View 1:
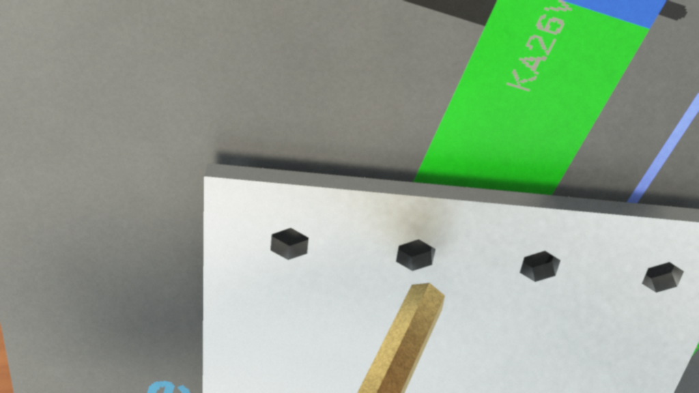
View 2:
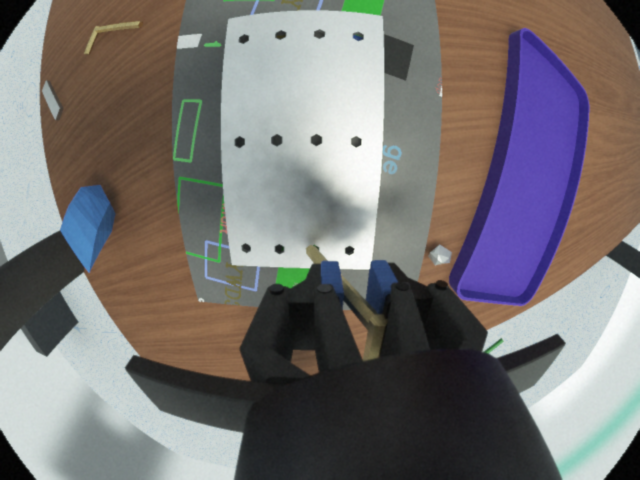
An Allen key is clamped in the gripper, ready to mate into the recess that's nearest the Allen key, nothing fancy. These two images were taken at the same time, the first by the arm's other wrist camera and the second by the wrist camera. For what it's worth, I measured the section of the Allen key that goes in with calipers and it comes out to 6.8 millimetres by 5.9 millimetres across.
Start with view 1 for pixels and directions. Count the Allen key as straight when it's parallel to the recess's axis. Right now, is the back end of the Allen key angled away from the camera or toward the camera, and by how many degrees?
Toward the camera, 2.4 degrees
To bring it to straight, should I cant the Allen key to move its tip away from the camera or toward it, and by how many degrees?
Tip toward the camera, 2.4°
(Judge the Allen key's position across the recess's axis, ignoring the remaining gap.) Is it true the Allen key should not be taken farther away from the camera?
Yes
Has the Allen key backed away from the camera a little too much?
Yes
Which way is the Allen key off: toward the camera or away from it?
Away from the camera, 3.6 mm.
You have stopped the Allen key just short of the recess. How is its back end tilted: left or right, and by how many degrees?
Left, 20.6°
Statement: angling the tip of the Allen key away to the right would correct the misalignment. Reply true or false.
false
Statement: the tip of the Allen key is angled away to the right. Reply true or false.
true
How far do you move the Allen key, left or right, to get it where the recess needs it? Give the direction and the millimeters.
1.6 mm left
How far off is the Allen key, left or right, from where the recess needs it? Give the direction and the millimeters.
1.6 mm right
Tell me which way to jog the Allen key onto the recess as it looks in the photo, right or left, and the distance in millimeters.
Left, 1.6 millimeters
